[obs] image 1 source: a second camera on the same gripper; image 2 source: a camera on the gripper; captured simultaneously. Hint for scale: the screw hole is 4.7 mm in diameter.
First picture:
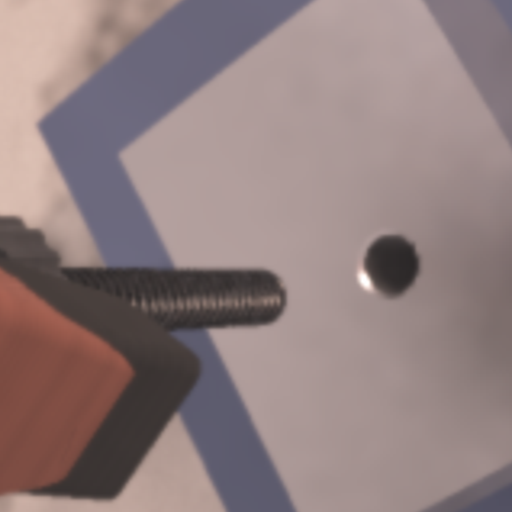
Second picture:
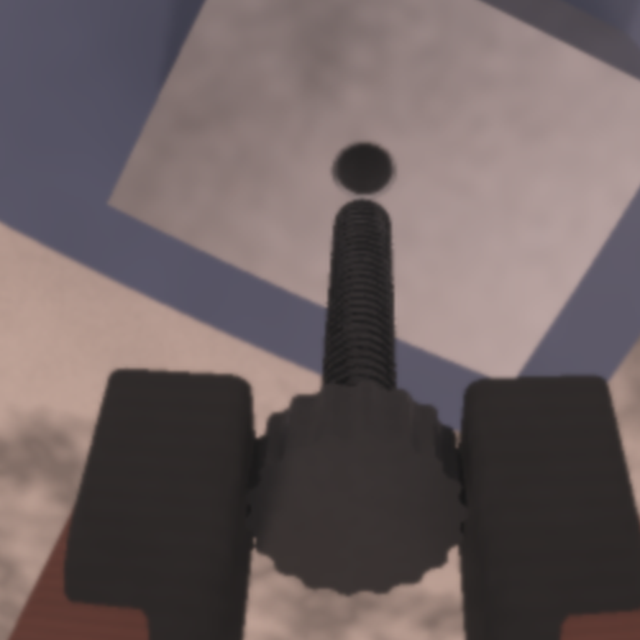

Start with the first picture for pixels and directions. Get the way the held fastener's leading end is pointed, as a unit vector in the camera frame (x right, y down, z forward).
[0.60, -0.17, 0.78]
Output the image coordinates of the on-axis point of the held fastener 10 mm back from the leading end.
[181, 299]
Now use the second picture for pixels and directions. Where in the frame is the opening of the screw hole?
[364, 170]
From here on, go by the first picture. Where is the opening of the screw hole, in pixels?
[389, 264]
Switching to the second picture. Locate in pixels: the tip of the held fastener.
[362, 223]
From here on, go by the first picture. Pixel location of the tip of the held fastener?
[263, 297]
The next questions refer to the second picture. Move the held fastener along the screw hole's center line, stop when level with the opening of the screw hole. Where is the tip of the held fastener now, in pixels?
[363, 136]
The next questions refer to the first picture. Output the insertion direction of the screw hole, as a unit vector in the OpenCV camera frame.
[0.60, -0.16, 0.79]
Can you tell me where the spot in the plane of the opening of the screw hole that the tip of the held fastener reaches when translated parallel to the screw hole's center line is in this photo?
[370, 297]
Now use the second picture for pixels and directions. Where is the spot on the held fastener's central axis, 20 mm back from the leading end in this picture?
[358, 383]
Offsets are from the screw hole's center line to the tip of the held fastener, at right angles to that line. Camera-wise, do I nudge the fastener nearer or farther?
farther
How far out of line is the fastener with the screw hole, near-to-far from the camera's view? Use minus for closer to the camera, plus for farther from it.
-3 mm
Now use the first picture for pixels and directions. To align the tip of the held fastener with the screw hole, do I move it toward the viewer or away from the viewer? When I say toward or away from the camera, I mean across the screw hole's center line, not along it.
toward
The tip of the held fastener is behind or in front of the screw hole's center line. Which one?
behind
